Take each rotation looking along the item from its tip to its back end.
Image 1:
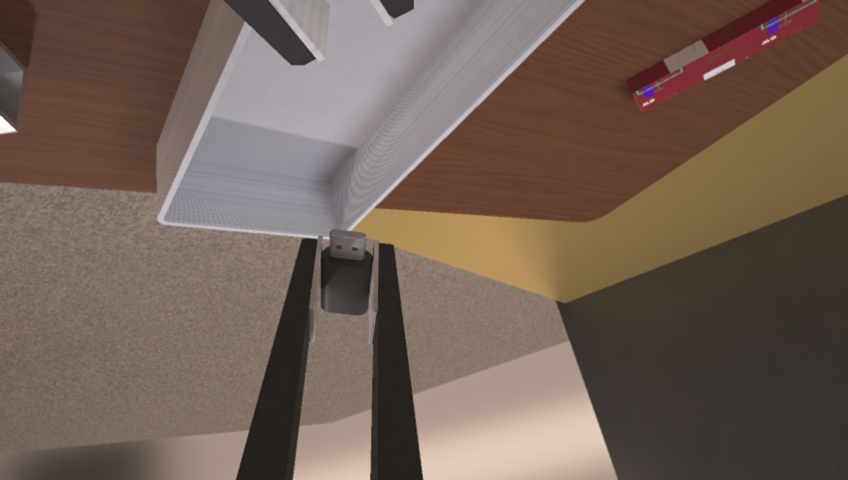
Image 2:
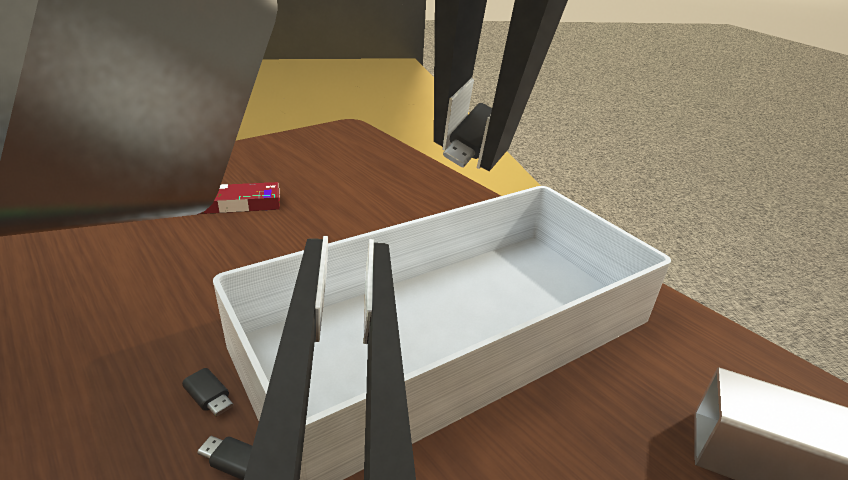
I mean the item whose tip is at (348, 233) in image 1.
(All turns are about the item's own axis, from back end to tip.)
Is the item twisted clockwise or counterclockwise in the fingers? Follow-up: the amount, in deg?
6° clockwise
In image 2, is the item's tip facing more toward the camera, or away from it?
toward
